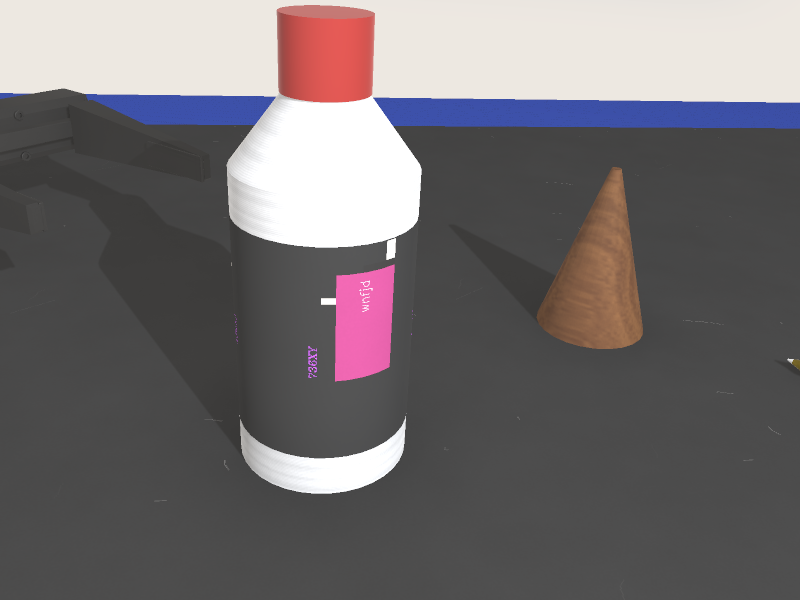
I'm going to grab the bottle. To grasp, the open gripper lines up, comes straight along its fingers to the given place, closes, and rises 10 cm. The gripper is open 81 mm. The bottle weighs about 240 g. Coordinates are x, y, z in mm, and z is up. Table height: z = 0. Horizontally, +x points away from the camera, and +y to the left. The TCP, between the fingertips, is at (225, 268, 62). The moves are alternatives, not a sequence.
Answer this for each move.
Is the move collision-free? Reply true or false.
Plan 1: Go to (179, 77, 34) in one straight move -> false
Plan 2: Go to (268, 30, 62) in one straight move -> false
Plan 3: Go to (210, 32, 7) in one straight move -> false
